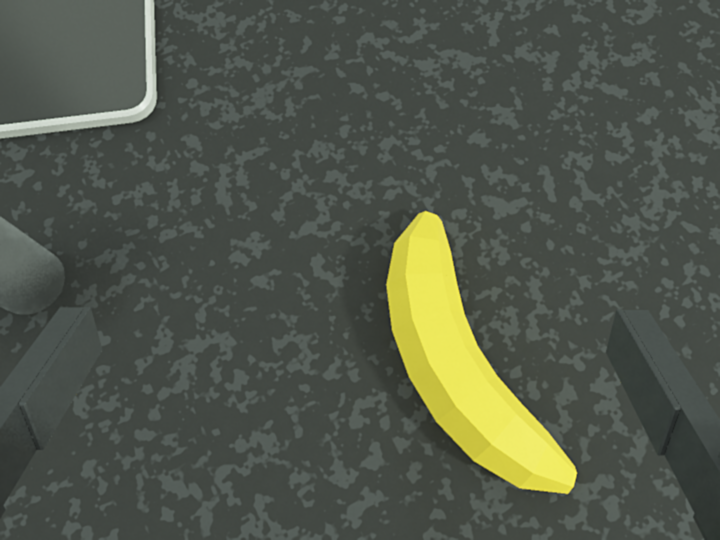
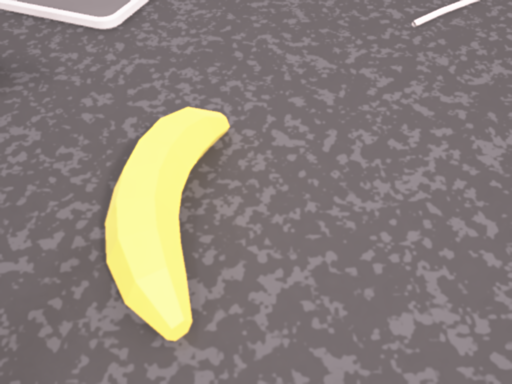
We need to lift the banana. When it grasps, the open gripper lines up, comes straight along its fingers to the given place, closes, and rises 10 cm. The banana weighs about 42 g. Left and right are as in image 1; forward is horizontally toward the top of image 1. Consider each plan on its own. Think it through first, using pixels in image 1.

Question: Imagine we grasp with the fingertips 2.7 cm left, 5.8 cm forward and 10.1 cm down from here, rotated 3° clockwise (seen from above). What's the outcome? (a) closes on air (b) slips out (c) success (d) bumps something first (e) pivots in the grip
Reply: Open fingertips: (158, 234) and (421, 249)
Their height above the table: 1.8 cm
Way in: a finger hits the banana at (423, 280).
Answer: d

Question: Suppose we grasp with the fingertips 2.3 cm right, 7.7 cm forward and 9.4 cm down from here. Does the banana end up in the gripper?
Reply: Open fingertips: (287, 186) and (553, 187)
Their height above the table: 2.5 cm
Way in: clear.
Between the pads: nothing. They close 1.0 cm to the side of it.
Answer: No.

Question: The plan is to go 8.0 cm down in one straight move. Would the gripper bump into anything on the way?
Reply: Path of the gripper's tip: (351, 329) to (359, 387)
Height above the table: 11.9 cm to 3.8 cm
Nothing is in the way.
Answer: No
